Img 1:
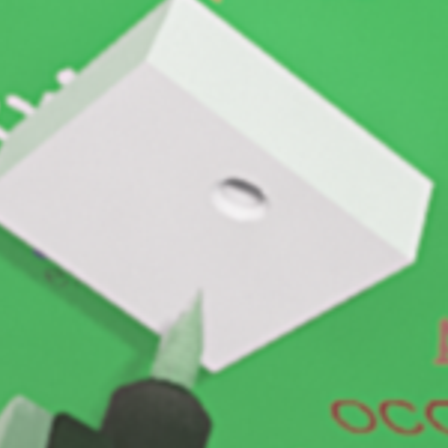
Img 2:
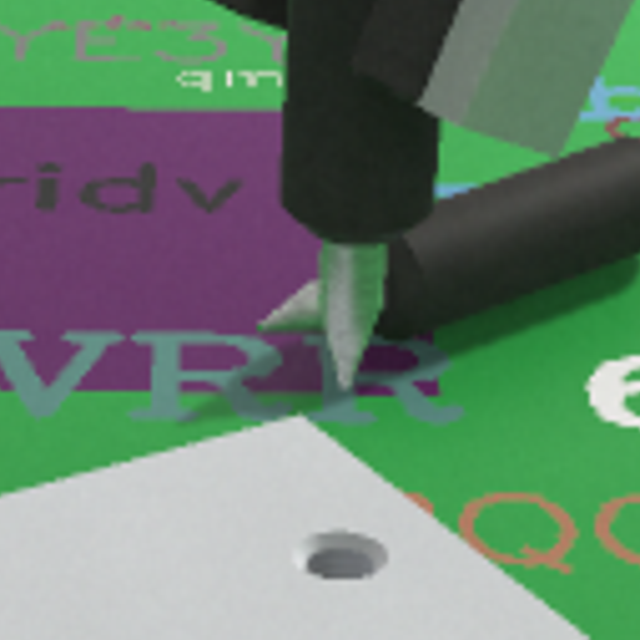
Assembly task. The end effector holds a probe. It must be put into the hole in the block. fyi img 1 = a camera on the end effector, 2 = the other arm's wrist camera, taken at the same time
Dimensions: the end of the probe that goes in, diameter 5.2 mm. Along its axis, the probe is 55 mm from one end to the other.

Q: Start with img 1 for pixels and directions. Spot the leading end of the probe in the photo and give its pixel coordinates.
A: (200, 290)
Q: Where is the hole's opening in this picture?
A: (239, 199)
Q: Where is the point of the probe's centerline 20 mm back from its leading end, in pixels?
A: (152, 438)
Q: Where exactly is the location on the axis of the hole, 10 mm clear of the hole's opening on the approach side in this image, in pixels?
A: (217, 259)
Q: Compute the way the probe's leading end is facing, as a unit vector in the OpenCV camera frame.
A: [0.22, -0.64, 0.74]
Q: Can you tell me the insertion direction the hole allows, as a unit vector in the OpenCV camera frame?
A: [0.24, -0.60, 0.76]
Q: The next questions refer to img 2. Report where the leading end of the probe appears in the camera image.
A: (345, 386)
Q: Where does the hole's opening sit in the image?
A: (340, 555)
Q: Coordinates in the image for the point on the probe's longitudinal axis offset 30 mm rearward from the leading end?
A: (366, 40)
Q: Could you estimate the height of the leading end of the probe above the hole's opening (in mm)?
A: 15.3 mm
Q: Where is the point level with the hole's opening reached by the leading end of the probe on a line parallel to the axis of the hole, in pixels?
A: (337, 550)
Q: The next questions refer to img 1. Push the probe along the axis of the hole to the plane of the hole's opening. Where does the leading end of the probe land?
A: (235, 195)
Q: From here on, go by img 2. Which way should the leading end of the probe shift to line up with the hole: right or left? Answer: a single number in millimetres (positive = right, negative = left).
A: 0.3
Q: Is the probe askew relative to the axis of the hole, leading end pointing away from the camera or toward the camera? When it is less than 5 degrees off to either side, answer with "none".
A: none
